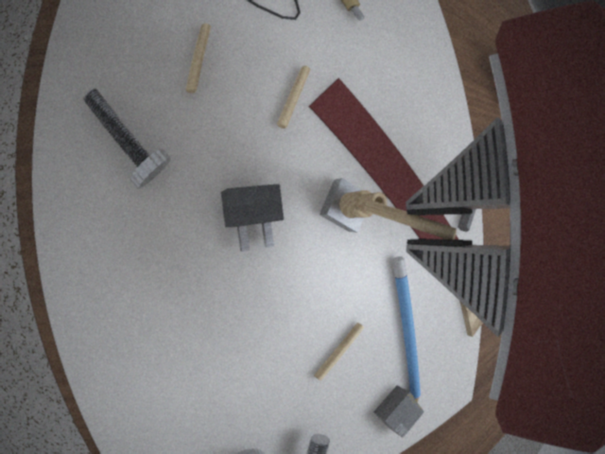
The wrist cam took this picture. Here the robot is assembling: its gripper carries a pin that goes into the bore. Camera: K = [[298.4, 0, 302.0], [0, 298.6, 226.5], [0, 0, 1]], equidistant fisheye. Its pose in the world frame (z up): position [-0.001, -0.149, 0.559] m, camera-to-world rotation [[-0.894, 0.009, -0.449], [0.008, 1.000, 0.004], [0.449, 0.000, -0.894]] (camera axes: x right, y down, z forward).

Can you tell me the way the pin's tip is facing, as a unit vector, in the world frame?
[0.38, -0.31, -0.87]

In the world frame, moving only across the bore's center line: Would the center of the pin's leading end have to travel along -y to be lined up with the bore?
yes

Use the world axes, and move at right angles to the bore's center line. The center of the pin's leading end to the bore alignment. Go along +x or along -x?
-x

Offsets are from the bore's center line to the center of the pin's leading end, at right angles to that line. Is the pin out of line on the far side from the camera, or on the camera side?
On the camera side, 9.8 mm.

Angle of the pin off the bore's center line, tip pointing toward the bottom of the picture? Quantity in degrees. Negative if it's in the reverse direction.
-20

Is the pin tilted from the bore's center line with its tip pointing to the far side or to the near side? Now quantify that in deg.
near side, 22 deg

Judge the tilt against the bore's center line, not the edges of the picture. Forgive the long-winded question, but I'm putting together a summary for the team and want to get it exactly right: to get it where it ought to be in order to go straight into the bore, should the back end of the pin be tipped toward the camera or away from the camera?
Toward

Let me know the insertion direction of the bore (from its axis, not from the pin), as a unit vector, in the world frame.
[0.00, 0.00, -1.00]

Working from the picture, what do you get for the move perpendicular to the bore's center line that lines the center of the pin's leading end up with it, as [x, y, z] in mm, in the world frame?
[-9.6, -2.1, 0.0]

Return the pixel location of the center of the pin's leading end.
[367, 205]

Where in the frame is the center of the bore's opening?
[380, 202]

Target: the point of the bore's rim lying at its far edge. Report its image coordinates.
[384, 201]

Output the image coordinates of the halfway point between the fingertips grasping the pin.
[413, 227]

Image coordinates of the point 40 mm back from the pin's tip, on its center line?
[452, 234]

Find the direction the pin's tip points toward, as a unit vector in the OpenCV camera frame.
[-0.73, -0.31, 0.61]

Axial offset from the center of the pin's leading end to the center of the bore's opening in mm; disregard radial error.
2.2 mm

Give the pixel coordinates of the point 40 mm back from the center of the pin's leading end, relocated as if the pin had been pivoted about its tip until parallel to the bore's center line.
[439, 199]

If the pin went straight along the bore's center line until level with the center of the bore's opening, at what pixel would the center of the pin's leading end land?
[364, 206]
